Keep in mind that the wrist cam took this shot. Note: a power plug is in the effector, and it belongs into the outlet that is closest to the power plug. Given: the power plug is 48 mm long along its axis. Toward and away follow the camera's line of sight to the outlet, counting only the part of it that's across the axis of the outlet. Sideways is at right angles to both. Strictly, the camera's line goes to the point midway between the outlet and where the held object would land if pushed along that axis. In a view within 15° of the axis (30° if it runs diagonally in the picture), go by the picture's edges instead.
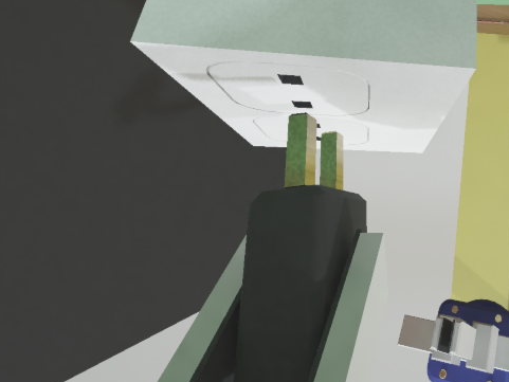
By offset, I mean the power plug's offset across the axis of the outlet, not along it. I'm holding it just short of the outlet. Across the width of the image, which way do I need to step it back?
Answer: To the left.
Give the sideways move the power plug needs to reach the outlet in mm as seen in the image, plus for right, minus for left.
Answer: -6.3 mm
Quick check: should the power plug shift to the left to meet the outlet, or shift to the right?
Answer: It should shift to the left.
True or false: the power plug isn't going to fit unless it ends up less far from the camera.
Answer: False
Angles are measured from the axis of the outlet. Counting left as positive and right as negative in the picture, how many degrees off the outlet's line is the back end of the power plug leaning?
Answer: -7.6°
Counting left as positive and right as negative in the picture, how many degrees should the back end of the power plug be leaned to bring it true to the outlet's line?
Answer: 7.6°
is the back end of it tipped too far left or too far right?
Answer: right
